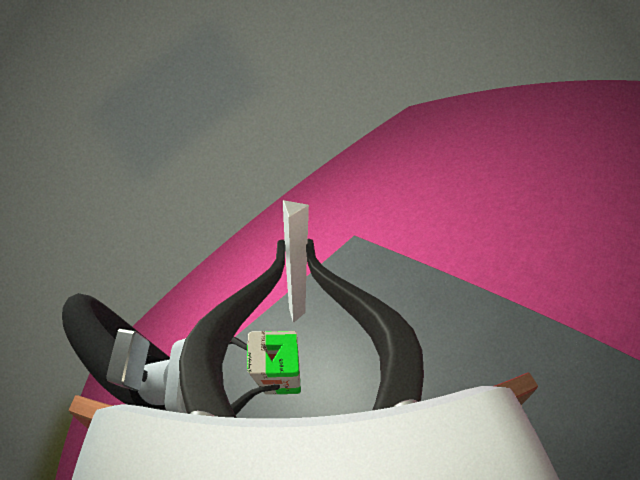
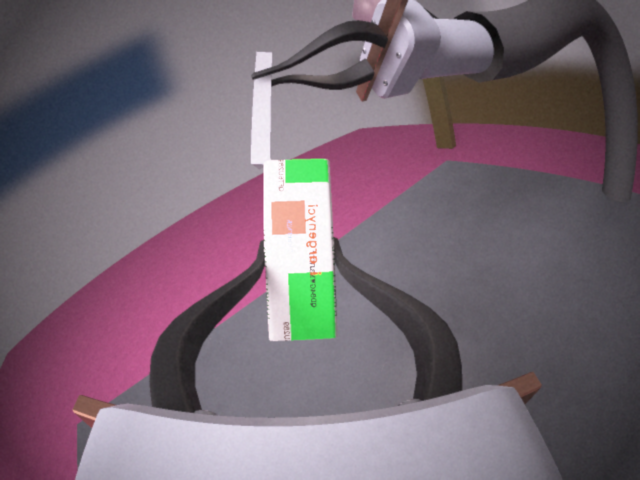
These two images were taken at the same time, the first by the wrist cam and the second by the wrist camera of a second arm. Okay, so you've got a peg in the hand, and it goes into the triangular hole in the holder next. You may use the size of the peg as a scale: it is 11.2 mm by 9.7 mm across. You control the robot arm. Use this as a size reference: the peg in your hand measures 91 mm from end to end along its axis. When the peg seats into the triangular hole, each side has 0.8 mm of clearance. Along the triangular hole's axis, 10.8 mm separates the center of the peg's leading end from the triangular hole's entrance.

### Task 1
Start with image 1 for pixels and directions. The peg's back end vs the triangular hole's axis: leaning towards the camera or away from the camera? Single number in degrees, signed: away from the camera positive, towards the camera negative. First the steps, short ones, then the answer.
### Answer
Leading end at (295, 315)
50 mm back along its center line: (294, 269)
If it were straight, that would be at (293, 270)
The difference has a component of 1.0 px away from the camera
At about 1.58 px/mm, that's 1.0 / 1.58 = 0.6 mm
Its back end leans asin(0.6 / 50) = 1° that way, so its leading end points towards the camera
=> 1
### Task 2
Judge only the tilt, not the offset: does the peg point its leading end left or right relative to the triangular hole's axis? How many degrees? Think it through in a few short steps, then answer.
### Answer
Leading end at (295, 315)
50 mm back along its center line: (294, 269)
If it were straight, that would be at (293, 270)
The difference has a component of 1.5 px right
At about 1.95 px/mm, that's 1.5 / 1.95 = 0.8 mm
Its back end leans asin(0.8 / 50) = 1° that way, so its leading end points left
=> Left, 1 degree
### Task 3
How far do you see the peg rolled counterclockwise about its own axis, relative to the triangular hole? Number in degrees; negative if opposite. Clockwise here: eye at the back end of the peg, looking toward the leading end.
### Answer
-18
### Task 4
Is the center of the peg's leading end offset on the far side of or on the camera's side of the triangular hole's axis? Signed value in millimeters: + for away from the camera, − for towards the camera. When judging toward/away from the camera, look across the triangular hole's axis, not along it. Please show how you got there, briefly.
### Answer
Image 1: leading end at (295, 315), triangular hole at (272, 350)
Image 2: leading end at (260, 166), triangular hole at (295, 171)
Let g be the gap along the axis, d the offset away from image 1's camera, and s the offset to the right in image 1
s ≈ 19.8 mm
In image 1 it looks 17.4 mm out along the axis: 0.35 g + 0.93 d - 0.14 s = 17.4
In image 2 it looks 4.3 mm out along the axis: 0.94 g + 0.05 d - 0.34 s = 4.3
Solving: g = 10.8 mm, d = 17.6 mm
=> 17.6
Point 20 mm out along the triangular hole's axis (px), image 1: (268, 339)
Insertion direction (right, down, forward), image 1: [-0.04, 0.66, 0.75]
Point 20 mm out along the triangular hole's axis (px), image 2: (294, 137)
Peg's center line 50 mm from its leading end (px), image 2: (261, 97)
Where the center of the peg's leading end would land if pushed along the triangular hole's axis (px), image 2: (259, 183)
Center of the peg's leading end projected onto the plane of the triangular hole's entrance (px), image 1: (296, 322)
